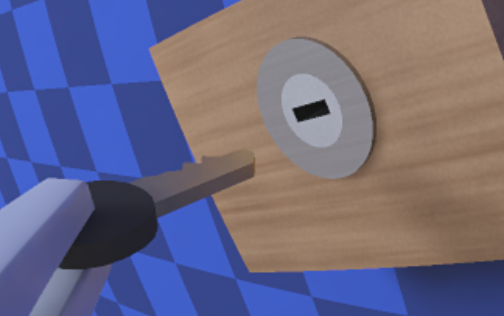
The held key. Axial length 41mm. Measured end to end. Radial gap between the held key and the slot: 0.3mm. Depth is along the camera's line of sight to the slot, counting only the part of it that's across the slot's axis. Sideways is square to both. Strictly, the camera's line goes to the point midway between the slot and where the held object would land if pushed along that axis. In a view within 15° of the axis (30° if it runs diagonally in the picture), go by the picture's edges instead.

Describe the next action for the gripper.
Tilt the held key's tail end 7° toward the bottom of the picture, pivoting on its tip. Twist it 23° counterclockwise, as seen from its tail end. Shift the held key 1 mm toward the top of the picture. Then slide it straight in.
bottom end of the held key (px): (249, 157)
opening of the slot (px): (311, 111)
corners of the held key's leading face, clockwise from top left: (244, 148), (254, 152), (255, 166), (244, 162)
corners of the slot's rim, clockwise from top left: (291, 108), (325, 98), (331, 113), (297, 122)
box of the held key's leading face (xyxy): [244, 148, 255, 166]
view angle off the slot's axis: 46°
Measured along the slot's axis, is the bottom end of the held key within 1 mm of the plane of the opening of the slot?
no
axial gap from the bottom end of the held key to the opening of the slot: 18 mm
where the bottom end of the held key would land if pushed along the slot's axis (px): (316, 117)
